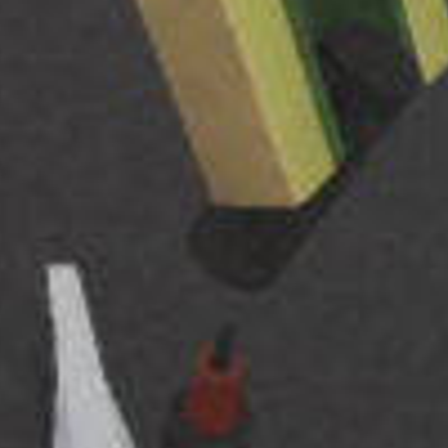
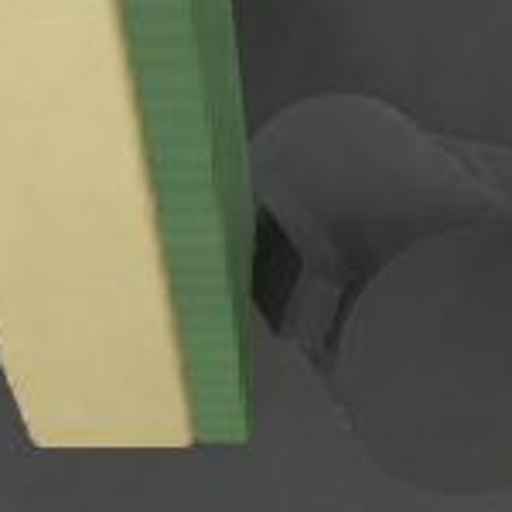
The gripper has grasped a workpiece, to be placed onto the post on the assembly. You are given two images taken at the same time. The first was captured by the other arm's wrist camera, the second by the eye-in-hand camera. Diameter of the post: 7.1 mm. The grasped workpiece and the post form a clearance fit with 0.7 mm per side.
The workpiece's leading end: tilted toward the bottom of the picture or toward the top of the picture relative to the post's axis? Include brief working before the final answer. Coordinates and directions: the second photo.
Leading end at (336, 199)
30 mm back along its center line: (457, 344)
If it were straight, that would be at (225, 201)
The difference has a component of 143.2 px toward the bottom of the picture
At about 22.29 px/mm, that's 143.2 / 22.29 = 6.4 mm
Its rear end leans asin(6.4 / 30) = 12° that way, so its leading end points toward the top of the picture
Answer: Up
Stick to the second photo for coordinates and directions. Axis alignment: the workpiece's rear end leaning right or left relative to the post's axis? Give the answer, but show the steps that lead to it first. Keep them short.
Leading end at (336, 199)
30 mm back along its center line: (457, 344)
If it were straight, that would be at (225, 201)
The difference has a component of 222.2 px right
At about 22.01 px/mm, that's 222.2 / 22.01 = 10.1 mm
Its rear end leans asin(10.1 / 30) = 20° that way, so its leading end points left
Answer: Right
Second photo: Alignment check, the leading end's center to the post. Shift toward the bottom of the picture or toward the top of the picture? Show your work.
Leading end at (336, 199), post at (375, 220)
Gap along the axis ≈ 13.8 mm
Pushed straight on, it lands at (373, 199)
Its miss has a component of 21.3 px toward the top of the picture
Scale that way ≈ 15.97 px/mm
Offset = 21.3 / 15.97 = 1.3 mm
Answer: Down
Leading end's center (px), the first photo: (230, 257)
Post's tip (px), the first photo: (227, 328)
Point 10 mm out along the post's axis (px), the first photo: (236, 280)
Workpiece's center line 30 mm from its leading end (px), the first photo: (359, 76)
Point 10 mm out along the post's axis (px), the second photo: (350, 222)
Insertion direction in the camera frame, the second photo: [0.13, -0.06, 0.99]
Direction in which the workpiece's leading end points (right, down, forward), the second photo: [-0.22, -0.27, 0.94]
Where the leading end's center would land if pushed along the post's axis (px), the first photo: (218, 323)
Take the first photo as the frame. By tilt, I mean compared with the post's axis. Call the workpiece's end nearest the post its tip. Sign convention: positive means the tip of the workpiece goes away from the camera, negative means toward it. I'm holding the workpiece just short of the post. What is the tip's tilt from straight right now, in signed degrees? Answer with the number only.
-13
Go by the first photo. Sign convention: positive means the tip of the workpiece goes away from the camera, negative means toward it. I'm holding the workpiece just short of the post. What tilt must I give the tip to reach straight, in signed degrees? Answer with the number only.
13
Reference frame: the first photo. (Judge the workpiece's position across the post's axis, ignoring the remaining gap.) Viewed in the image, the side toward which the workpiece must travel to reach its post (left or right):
Right
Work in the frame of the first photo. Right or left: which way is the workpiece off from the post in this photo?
It's off to the left.
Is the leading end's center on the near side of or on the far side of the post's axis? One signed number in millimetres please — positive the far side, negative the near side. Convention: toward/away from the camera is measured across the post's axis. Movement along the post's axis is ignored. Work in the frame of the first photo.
+0.4
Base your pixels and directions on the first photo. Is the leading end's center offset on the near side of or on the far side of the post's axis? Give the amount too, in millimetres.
Far side, 0.4 mm
